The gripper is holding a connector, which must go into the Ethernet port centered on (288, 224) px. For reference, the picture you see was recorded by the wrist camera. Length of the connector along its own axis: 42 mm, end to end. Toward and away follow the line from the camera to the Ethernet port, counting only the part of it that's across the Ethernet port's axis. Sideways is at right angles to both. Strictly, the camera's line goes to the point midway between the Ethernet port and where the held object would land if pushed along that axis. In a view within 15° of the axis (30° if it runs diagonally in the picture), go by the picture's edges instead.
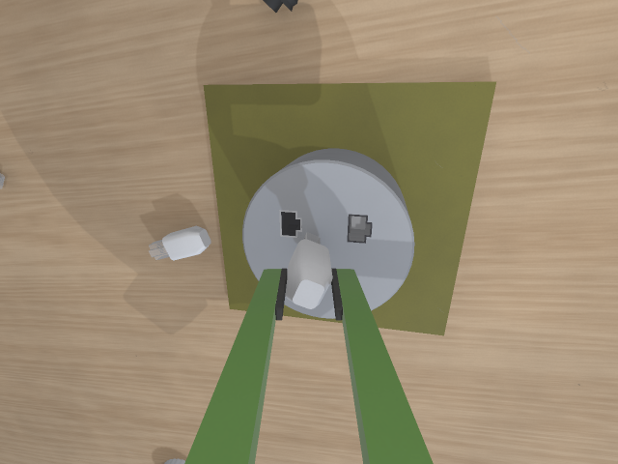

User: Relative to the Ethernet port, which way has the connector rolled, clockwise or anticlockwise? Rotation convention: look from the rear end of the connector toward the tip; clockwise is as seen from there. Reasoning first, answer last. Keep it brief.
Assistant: Across its tip, its midline runs from (300, 241) to (316, 247)
Matched to the Ethernet port, that would run from (299, 244) to (317, 244)
So it's rolled about 24° clockwise
Answer: Clockwise
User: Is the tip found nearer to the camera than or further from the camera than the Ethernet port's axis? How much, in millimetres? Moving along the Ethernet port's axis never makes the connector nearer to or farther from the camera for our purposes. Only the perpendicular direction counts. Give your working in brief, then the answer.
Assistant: Tip at (308, 244), Ethernet port at (288, 224)
Gap along the axis ≈ 1.2 mm
Pushed straight in, it lands at (309, 243)
Its miss has a component of 6.5 px further from the camera
Scale that way ≈ 1.87 px/mm
Offset = 6.5 / 1.87 = 3.5 mm
Answer: Further, 3.5 mm
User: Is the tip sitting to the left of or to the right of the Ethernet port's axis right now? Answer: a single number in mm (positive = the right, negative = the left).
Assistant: +13.2
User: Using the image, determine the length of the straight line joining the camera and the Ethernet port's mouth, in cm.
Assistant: 14.9 cm
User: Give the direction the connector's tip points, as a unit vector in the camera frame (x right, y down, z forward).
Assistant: [0.00, -0.38, 0.92]
